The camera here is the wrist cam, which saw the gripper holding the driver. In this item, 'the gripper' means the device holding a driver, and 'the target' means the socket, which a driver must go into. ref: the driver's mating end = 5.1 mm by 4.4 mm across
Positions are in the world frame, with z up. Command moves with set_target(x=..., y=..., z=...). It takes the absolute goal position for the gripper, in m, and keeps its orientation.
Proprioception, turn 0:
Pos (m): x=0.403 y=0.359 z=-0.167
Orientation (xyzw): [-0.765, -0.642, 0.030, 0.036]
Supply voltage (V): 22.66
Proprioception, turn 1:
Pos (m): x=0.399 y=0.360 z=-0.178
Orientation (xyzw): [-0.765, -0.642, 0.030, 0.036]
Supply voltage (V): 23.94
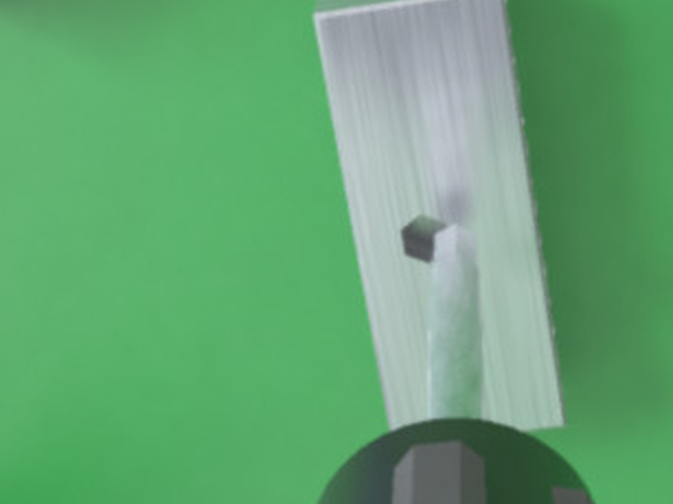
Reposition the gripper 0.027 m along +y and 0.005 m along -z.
set_target(x=0.399, y=0.387, z=-0.183)
